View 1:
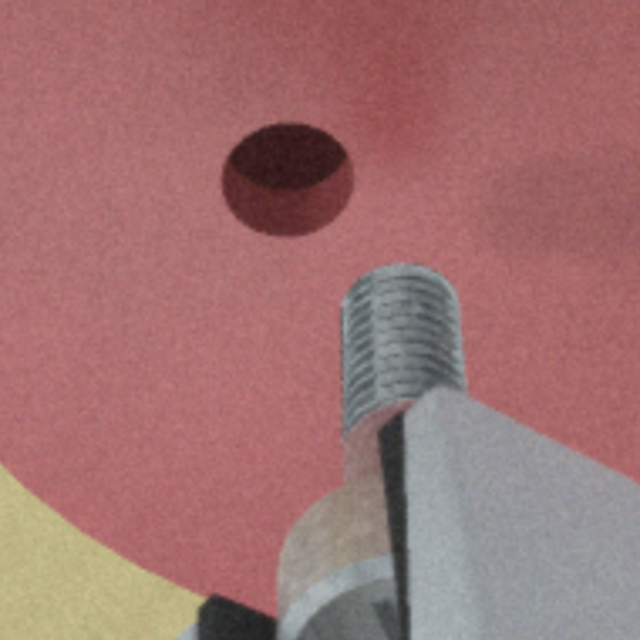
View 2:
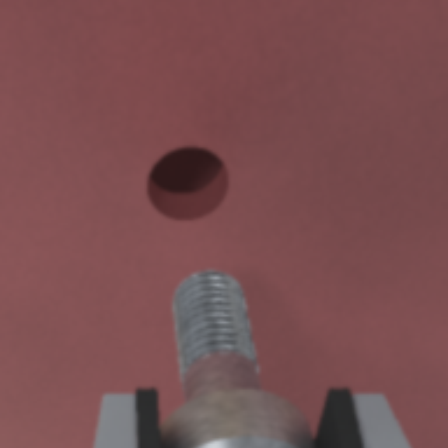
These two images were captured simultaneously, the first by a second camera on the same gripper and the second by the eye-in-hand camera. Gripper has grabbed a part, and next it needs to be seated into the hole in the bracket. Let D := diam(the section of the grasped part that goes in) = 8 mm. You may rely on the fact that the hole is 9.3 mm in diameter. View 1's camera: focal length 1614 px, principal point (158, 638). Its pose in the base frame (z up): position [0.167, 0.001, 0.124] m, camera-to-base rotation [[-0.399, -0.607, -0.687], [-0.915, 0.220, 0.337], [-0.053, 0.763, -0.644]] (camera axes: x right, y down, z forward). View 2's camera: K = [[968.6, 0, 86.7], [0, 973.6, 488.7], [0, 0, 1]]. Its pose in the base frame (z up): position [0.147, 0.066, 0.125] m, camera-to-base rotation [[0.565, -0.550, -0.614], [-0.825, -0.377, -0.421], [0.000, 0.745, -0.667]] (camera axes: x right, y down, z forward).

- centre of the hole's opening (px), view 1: (287, 181)
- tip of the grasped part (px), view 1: (399, 308)
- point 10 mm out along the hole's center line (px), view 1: (287, 270)
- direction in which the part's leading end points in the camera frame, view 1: [0.06, -0.75, 0.66]
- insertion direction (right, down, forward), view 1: [0.05, -0.76, 0.64]
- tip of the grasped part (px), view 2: (207, 298)
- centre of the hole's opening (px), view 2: (187, 184)
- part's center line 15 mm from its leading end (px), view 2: (221, 387)
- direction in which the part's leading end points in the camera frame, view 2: [-0.01, -0.73, 0.68]
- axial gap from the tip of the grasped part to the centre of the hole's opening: 10.6 mm
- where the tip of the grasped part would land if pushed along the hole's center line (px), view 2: (200, 242)
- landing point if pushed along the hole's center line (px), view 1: (392, 213)
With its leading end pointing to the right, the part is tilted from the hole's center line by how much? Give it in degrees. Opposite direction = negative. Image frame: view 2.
-1
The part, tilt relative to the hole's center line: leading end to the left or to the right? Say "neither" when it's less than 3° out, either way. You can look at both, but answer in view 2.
neither
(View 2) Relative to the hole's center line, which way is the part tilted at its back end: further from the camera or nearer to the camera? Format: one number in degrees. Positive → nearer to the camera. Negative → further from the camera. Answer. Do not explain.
1
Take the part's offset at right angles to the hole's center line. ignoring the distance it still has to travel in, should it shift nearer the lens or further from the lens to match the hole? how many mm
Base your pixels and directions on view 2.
nearer the lens, 7.9 mm
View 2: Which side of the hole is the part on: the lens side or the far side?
the far side
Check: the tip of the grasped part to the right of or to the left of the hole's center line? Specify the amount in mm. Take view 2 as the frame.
0.5 mm right
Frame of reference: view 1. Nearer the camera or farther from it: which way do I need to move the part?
Nearer the camera.
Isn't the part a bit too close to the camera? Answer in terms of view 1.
No
